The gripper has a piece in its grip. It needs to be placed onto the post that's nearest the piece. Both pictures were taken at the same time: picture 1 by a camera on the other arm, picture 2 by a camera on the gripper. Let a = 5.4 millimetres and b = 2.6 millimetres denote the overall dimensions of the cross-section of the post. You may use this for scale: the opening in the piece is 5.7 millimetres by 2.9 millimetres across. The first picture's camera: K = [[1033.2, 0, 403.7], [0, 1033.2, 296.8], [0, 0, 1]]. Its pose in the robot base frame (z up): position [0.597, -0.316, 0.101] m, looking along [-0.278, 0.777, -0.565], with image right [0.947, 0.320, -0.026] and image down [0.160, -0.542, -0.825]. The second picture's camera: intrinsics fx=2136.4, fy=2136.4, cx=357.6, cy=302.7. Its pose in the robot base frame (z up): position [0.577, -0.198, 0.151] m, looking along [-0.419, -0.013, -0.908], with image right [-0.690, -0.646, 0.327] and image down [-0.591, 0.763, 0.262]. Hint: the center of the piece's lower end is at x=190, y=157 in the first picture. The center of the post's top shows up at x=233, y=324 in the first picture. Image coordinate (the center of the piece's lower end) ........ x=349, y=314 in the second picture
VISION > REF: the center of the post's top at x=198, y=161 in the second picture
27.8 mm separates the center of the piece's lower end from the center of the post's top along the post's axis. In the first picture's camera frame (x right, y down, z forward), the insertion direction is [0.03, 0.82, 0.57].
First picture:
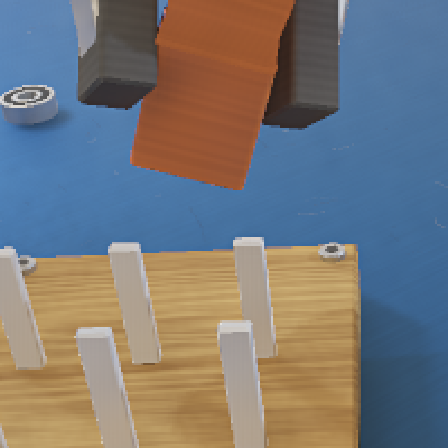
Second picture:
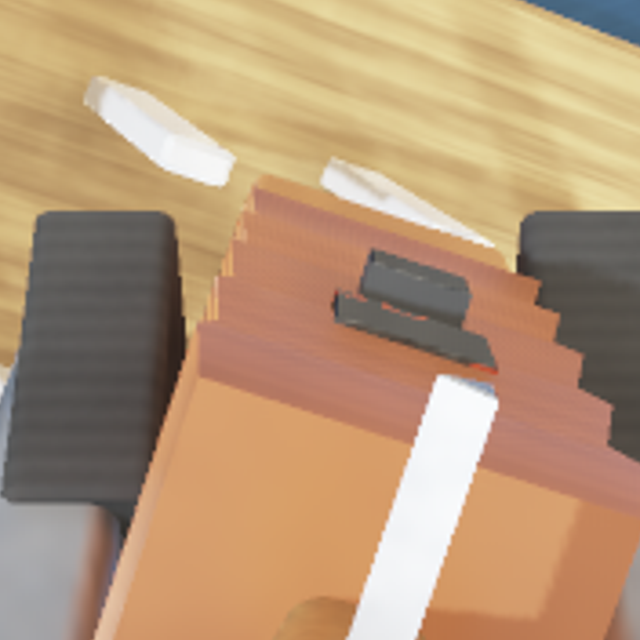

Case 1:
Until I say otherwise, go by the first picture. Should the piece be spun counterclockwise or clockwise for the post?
Clockwise
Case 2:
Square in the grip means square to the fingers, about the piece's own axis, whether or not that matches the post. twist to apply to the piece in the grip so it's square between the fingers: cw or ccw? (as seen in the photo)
ccw
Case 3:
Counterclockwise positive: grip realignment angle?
+18°
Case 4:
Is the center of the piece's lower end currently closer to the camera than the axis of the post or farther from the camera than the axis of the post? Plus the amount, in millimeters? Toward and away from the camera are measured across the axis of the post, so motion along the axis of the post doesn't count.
farther, 3.4 mm
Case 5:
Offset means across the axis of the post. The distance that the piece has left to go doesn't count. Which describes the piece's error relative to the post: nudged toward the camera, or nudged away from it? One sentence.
It's nudged away from the camera.
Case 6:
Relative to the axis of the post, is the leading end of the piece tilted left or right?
left
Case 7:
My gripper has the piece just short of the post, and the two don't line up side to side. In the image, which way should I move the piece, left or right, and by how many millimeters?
Right, 2.6 mm
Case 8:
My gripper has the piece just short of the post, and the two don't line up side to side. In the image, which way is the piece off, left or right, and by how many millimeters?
Left, 2.6 mm
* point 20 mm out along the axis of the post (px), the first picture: x=217, y=213
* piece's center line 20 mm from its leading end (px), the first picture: x=221, y=29
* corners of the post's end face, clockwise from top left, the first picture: x=220, y=322, x=247, y=320, x=246, y=326, x=219, y=327
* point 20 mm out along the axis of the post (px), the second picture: x=280, y=225
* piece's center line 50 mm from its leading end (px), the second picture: x=350, y=539
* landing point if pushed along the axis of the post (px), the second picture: x=224, y=211
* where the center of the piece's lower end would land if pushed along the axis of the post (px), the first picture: x=215, y=314
